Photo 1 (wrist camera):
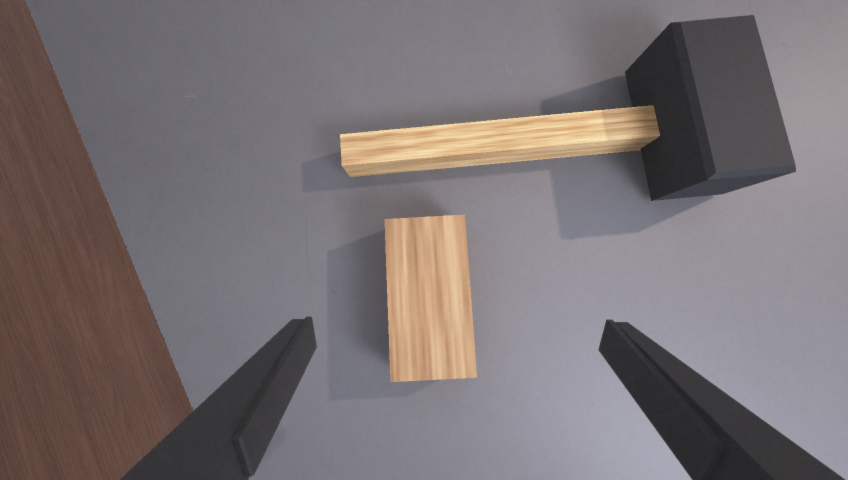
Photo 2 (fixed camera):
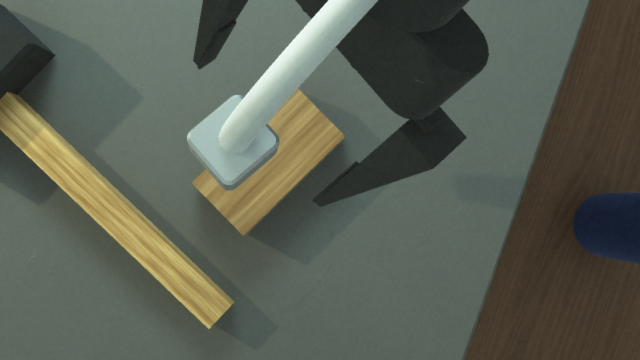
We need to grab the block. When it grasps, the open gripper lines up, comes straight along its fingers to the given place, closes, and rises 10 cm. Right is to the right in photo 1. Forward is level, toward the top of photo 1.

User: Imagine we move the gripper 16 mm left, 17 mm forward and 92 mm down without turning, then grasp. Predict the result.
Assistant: It's held firmly, and lifts cleanly.
